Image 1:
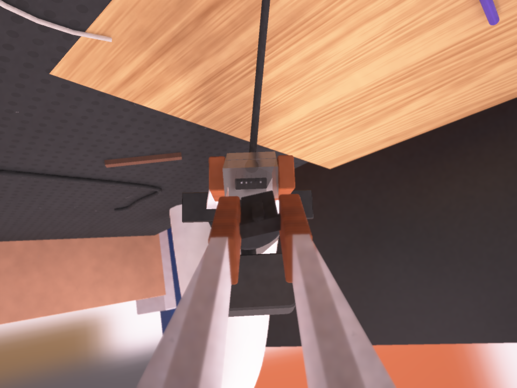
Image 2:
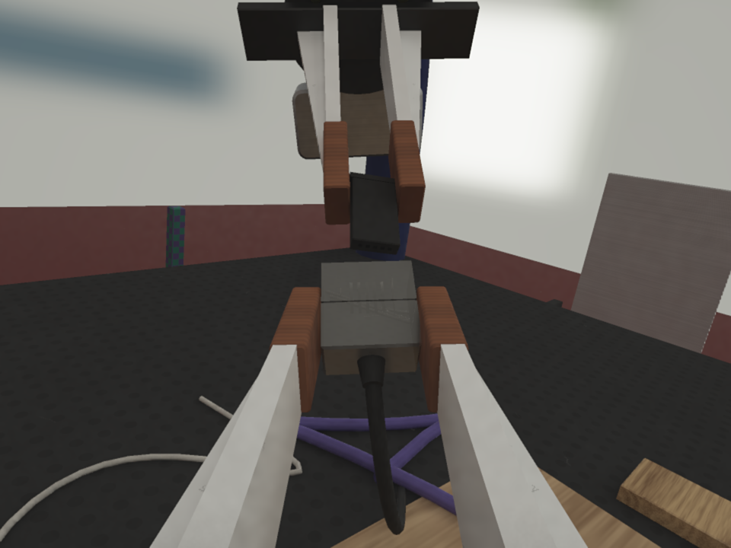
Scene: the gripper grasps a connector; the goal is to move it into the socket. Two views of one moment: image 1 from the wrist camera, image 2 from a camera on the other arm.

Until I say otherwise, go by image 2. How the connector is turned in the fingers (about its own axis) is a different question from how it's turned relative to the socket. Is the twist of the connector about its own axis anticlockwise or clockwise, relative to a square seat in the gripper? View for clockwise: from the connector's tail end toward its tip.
anticlockwise
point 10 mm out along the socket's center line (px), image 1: (250, 192)
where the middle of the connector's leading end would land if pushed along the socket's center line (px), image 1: (257, 191)
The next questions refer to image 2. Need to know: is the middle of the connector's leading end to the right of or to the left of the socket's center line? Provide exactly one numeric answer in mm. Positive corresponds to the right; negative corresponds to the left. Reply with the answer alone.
3
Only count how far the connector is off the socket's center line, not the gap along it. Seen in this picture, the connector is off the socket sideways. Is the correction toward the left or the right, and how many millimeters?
Toward the left, 3 mm
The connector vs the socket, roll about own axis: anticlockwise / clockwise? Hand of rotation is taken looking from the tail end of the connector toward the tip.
anticlockwise
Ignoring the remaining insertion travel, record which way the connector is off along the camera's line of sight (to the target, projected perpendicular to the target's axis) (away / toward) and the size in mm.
Toward, 4 mm
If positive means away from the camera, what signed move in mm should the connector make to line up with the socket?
+4 mm
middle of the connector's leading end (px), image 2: (375, 247)
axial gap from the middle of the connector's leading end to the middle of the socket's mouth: 7 mm
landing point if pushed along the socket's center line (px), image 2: (376, 269)
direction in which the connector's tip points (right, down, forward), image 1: [-0.04, -0.35, 0.94]
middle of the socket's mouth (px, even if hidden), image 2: (366, 278)
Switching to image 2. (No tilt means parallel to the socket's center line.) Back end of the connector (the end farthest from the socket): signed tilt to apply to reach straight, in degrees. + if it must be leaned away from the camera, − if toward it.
-2°
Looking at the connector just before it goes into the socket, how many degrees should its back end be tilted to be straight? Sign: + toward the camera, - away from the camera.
+2°
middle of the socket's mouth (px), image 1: (251, 183)
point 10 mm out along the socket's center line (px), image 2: (364, 249)
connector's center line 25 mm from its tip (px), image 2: (372, 184)
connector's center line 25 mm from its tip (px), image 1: (260, 225)
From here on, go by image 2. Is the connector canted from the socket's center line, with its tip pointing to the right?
no
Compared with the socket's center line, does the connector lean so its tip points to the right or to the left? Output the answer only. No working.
left
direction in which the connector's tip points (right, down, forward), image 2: [0.02, 0.78, -0.62]
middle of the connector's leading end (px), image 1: (257, 198)
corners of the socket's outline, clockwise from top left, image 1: (234, 178), (266, 177), (267, 188), (235, 189)
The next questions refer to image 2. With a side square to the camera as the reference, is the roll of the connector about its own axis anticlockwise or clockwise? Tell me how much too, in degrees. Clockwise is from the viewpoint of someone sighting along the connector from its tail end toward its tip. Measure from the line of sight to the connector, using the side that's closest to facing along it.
anticlockwise, 14°
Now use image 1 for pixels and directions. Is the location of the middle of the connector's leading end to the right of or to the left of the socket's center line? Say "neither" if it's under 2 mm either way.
right
